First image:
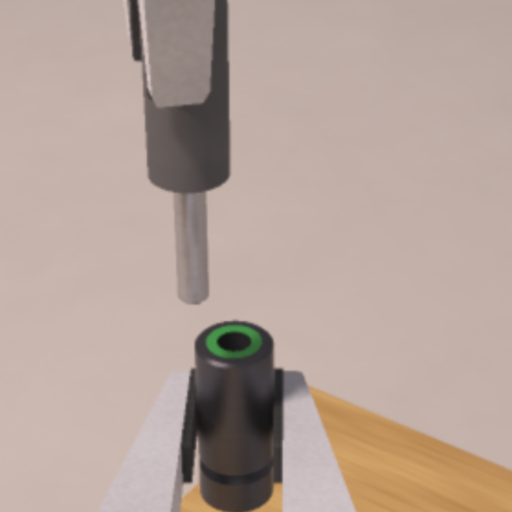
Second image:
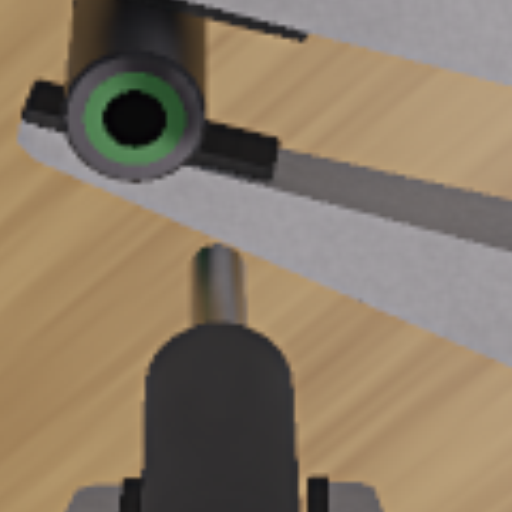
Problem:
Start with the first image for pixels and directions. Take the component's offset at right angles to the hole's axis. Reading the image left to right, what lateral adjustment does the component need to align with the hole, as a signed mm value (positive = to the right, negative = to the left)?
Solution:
+5.1 mm

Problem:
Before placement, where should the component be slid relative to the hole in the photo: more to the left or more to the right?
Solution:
It should be slid more to the right.

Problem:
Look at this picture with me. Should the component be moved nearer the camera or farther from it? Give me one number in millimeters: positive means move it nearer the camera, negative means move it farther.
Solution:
-6.9 mm
